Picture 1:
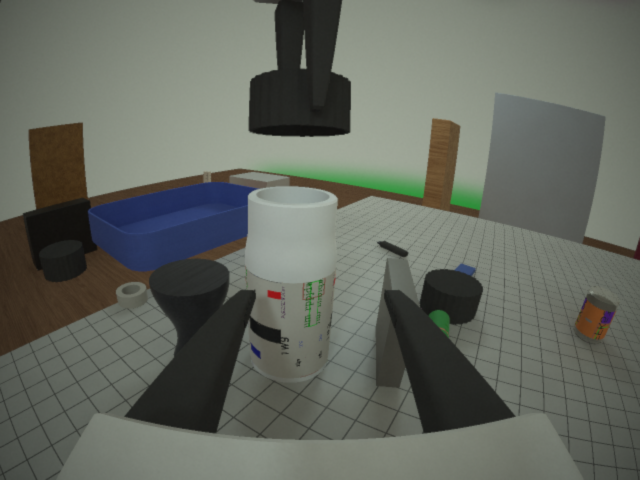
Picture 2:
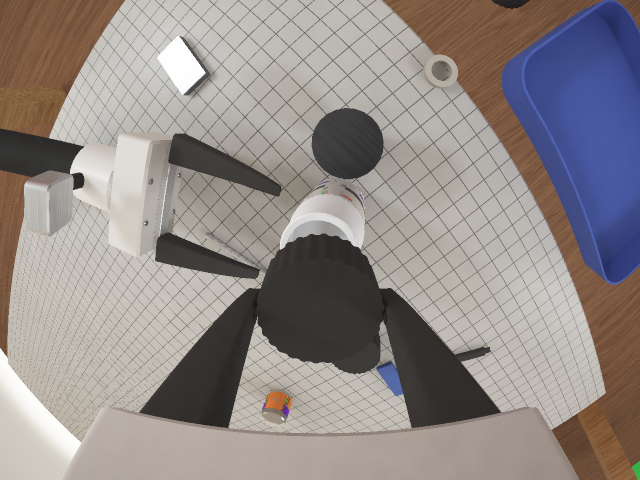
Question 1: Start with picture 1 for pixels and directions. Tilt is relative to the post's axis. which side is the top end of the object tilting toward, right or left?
left
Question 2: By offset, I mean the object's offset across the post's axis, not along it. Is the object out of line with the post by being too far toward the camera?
No
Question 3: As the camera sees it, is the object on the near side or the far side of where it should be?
the far side
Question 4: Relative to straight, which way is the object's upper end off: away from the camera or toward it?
Its upper end is off away from the camera.
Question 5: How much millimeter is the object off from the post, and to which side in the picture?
2.0 mm to the right
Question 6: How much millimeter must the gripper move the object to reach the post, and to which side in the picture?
2.0 mm to the left
